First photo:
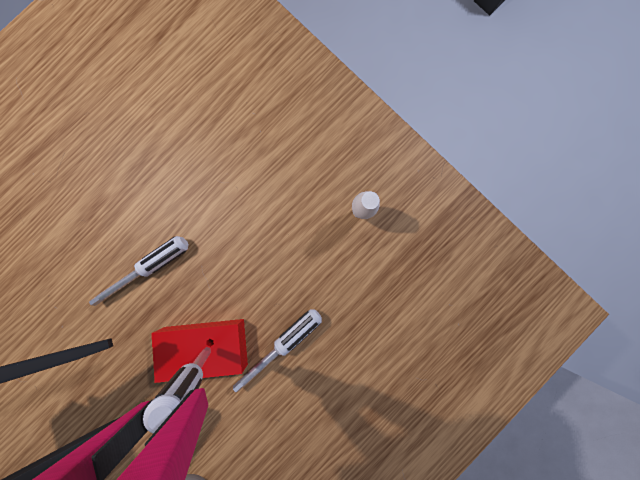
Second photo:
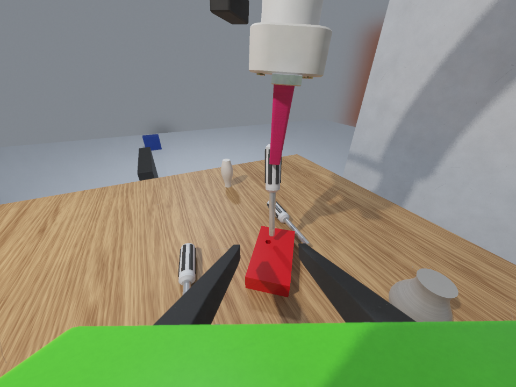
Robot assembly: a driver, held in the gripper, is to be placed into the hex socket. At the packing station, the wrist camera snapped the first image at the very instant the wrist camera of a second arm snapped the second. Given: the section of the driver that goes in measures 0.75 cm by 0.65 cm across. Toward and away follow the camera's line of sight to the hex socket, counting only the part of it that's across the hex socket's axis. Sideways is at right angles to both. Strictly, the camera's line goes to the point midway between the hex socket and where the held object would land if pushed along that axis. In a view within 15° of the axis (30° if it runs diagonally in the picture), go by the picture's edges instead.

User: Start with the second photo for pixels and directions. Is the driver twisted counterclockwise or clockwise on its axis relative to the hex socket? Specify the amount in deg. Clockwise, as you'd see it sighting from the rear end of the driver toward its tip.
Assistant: Unclear from this view: somewhere between 17° clockwise and 13° counterclockwise. I'd look again from closer, or from another side.

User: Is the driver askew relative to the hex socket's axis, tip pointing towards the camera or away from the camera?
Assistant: towards

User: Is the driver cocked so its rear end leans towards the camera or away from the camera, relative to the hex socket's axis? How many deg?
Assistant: 15° away

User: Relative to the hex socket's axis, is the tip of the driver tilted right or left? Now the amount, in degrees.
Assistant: 3° right

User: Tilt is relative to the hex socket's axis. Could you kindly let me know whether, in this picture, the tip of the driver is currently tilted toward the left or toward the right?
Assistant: The tip is tilted toward the right.

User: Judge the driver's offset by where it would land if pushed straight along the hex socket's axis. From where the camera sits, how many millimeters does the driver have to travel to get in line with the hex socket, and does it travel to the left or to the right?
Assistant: 3.8 mm, to the left

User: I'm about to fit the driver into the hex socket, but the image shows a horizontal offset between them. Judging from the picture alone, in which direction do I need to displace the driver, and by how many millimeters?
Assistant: Left, 3.8 mm.

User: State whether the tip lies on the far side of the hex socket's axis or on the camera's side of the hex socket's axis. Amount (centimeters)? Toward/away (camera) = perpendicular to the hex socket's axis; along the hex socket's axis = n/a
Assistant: 0.11 cm to the far side

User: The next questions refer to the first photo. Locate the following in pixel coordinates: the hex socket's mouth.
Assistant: [210, 342]

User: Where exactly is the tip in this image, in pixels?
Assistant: [207, 351]

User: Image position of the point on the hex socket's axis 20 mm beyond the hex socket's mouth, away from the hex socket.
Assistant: [199, 351]

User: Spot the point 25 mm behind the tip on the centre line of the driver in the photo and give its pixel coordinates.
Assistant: [200, 360]

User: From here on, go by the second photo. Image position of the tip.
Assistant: [271, 235]

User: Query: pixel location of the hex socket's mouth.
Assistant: [268, 241]

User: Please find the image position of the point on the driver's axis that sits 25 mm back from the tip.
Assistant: [272, 216]

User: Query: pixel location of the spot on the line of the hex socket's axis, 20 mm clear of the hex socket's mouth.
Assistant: [269, 229]

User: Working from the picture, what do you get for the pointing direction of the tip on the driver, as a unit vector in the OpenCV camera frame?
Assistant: [0.00, 0.96, 0.26]

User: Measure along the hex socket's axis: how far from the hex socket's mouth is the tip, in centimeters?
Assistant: 0.98 cm

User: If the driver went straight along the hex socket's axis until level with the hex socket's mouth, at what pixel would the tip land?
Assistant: [271, 241]

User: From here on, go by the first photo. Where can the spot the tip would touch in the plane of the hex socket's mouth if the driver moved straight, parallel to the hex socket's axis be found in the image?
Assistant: [212, 346]
